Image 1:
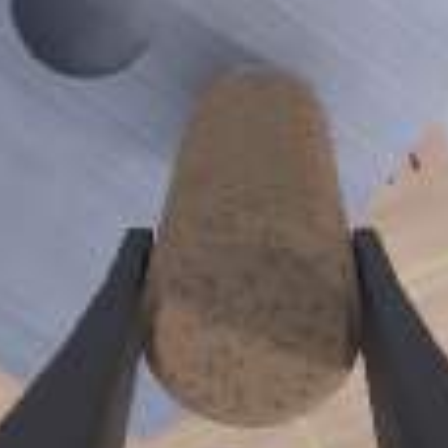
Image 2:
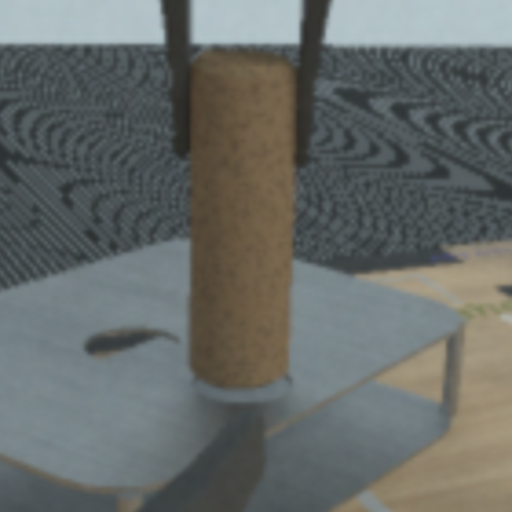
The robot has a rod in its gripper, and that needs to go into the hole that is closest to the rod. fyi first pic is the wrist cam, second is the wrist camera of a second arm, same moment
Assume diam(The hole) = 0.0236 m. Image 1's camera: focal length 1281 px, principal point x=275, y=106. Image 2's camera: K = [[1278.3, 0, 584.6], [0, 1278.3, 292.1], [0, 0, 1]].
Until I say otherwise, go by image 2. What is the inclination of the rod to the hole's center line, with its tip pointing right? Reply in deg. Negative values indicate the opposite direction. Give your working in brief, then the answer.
Tip at x=239, y=373
50 mm back along its center line: x=242, y=174
If it were straight, that would be at x=245, y=174
The difference has a component of 2.5 px left
At about 4.5 px/mm, that's 2.5 / 4.5 = 0.6 mm
Its back end leans asin(0.6 / 50) = 1° that way, so its tip points right
So: 1
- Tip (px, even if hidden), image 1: x=257, y=139
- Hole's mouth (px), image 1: x=263, y=135
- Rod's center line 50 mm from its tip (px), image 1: x=253, y=243
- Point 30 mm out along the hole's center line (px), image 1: x=264, y=189
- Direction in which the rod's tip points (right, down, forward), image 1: [0.00, -0.23, 0.97]
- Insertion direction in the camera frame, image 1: [-0.02, -0.22, 0.97]
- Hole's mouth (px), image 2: x=243, y=382
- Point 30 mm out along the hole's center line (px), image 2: x=246, y=266
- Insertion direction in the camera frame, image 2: [-0.12, 0.94, 0.33]
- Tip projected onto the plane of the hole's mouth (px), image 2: x=239, y=382
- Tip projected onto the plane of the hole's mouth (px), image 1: x=257, y=135
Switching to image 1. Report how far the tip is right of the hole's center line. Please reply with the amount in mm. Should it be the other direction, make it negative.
-0.9
